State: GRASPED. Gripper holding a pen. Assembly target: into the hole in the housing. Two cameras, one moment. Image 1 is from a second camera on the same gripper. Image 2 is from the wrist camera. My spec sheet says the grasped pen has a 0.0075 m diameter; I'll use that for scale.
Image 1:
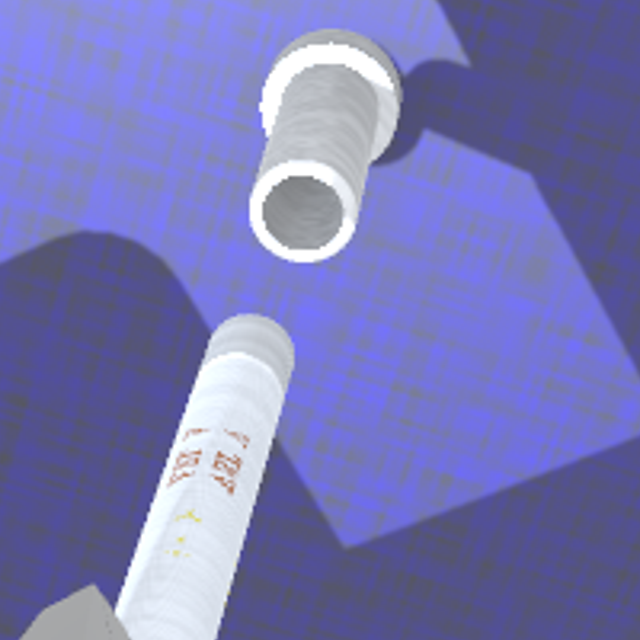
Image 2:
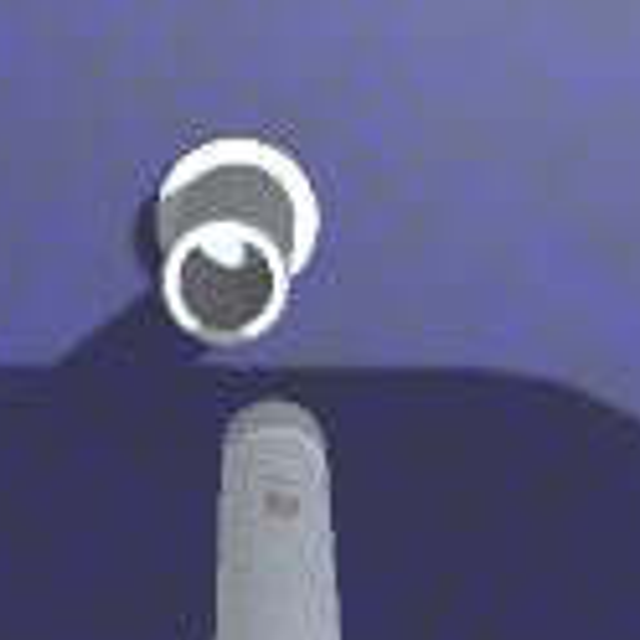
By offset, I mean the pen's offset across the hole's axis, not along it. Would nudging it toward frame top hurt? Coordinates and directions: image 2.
No
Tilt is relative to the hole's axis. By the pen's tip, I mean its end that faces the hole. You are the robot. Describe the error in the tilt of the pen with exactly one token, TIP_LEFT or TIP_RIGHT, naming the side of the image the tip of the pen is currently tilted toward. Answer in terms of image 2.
TIP_LEFT
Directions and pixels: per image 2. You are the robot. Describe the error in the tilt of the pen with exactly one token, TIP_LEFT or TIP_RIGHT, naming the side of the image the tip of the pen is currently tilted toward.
TIP_LEFT
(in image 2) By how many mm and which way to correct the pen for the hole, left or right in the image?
5 mm left
